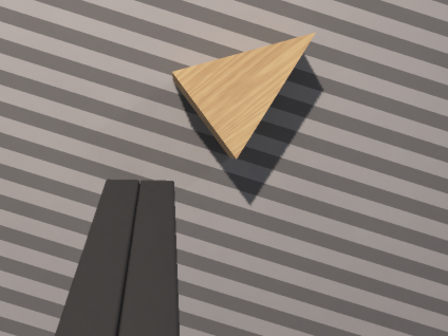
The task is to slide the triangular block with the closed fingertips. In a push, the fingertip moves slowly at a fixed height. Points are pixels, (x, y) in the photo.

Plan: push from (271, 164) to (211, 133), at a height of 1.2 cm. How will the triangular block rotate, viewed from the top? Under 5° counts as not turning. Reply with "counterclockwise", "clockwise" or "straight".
clockwise
